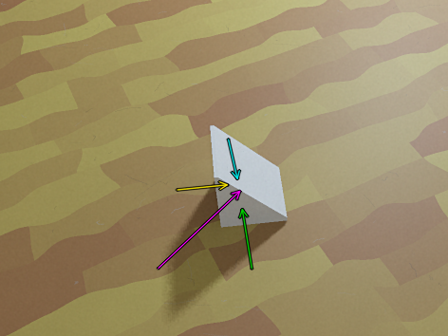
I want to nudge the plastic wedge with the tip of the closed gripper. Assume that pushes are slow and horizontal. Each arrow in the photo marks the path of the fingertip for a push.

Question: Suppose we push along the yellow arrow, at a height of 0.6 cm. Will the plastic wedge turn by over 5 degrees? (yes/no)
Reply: yes
